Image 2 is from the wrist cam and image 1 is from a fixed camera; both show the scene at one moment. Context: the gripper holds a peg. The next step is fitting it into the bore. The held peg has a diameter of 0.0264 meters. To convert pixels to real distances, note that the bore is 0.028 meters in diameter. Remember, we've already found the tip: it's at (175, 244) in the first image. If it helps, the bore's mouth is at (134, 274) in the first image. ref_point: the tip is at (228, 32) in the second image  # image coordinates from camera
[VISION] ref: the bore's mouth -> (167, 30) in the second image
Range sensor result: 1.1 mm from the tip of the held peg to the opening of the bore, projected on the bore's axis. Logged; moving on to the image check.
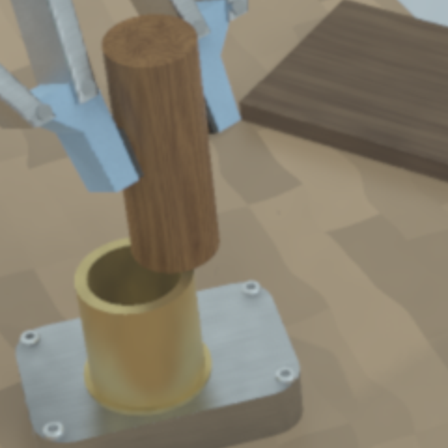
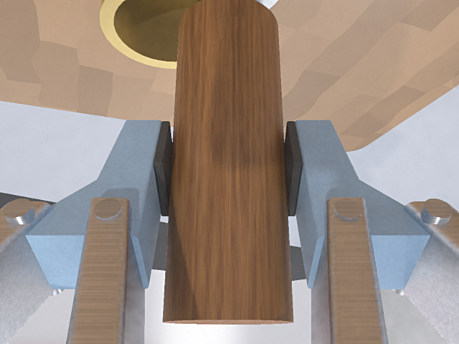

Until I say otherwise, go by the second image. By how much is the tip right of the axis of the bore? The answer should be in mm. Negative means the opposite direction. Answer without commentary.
16.4

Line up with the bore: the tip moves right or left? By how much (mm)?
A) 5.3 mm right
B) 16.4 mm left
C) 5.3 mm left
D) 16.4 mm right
B
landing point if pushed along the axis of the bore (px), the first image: (175, 247)

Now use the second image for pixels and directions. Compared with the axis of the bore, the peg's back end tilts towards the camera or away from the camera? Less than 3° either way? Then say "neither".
neither
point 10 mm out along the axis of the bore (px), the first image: (130, 248)

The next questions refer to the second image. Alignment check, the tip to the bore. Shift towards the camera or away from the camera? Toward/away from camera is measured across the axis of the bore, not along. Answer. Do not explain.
away

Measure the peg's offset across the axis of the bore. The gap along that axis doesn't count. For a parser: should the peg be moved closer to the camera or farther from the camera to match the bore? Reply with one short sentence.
It should be moved farther from the camera.
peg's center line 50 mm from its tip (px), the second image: (228, 213)
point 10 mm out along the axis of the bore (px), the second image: (165, 61)

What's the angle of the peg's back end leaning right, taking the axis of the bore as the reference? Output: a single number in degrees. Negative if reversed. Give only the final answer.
0
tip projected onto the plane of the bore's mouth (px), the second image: (228, 29)
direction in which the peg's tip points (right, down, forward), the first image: [0.03, 0.79, 0.62]

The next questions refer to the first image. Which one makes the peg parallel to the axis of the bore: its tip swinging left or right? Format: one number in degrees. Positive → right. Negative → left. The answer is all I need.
0

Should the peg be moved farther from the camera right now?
No

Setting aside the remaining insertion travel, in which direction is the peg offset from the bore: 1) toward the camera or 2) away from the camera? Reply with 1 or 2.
2
